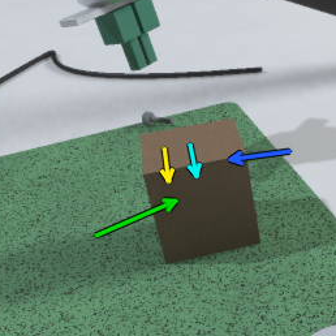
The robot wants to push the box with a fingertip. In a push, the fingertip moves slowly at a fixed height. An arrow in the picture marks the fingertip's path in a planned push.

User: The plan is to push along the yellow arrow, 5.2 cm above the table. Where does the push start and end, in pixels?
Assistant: From (164, 148) to (168, 180)

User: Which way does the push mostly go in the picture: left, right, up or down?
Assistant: down

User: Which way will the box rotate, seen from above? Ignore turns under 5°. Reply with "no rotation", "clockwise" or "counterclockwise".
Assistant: counterclockwise
